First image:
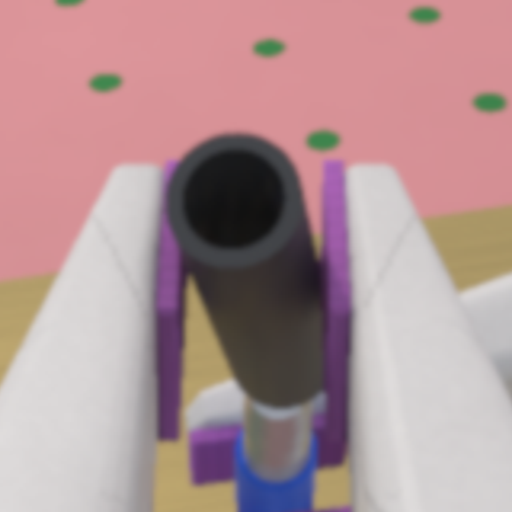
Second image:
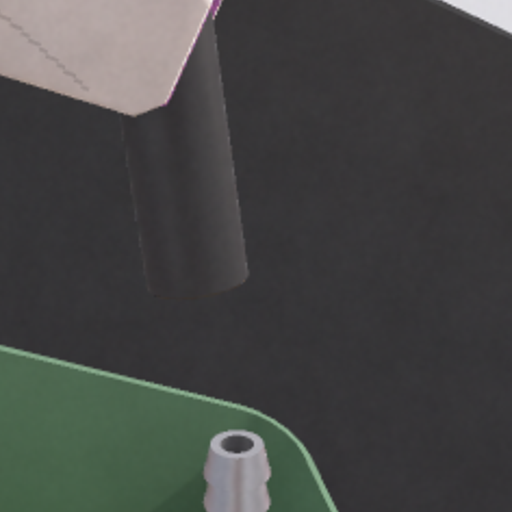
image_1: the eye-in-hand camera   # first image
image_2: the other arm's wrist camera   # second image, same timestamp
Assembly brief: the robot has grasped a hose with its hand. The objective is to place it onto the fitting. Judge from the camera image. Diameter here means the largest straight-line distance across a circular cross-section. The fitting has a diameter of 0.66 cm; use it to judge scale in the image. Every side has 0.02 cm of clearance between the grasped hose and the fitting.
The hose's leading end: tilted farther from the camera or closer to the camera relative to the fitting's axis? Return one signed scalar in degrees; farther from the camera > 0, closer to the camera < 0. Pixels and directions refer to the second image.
-7
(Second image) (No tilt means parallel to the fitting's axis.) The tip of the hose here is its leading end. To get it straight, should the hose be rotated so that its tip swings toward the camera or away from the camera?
Away from the camera
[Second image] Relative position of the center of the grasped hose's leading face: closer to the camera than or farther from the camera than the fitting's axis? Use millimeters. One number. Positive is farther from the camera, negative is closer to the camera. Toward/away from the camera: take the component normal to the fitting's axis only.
0
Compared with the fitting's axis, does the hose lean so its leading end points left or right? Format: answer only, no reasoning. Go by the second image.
Right
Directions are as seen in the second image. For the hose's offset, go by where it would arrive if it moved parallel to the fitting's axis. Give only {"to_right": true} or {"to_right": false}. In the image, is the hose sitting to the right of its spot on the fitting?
{"to_right": false}
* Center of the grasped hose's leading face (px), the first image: [283, 353]
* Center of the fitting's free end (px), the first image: [278, 391]
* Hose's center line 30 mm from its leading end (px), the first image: [248, 243]
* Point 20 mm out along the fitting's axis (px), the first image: [281, 297]
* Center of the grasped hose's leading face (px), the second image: [198, 283]
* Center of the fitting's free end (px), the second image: [237, 444]
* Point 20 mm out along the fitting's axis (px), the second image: [238, 255]
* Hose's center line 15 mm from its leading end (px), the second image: [174, 124]
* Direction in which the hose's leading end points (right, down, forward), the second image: [0.13, 0.95, 0.29]
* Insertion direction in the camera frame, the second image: [-0.02, 0.92, 0.40]
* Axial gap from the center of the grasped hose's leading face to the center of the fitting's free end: 17 mm
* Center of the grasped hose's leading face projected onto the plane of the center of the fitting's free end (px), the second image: [199, 442]
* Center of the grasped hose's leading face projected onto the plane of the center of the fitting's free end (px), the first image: [280, 430]
